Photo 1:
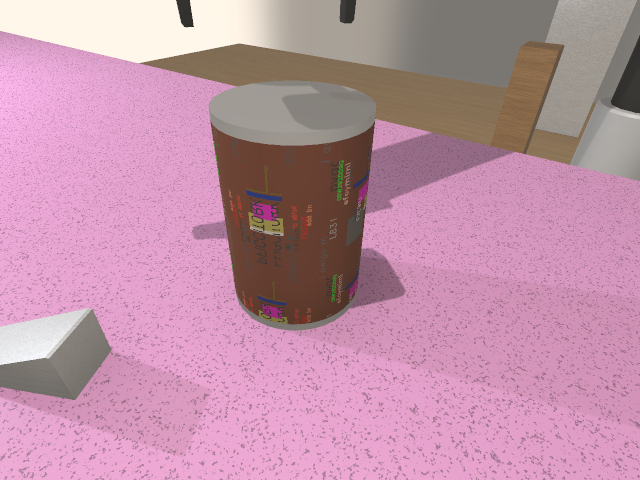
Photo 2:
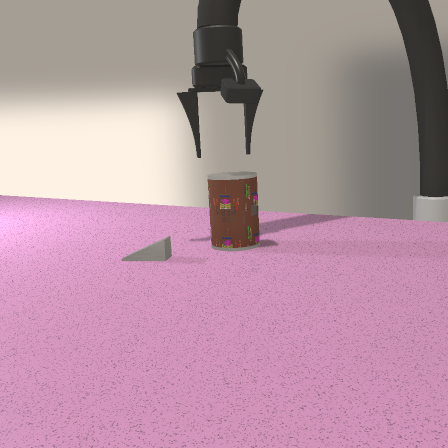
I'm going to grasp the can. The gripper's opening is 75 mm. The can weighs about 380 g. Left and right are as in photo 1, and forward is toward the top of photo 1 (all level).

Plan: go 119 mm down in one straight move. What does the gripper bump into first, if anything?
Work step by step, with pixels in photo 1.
Path of the gripper's tip: [271, 24] to [280, 222]
Height above the table: 135 mm to 16 mm
After 101 mm, the body of the gripper hits the can at [352, 125].
Answer: The can
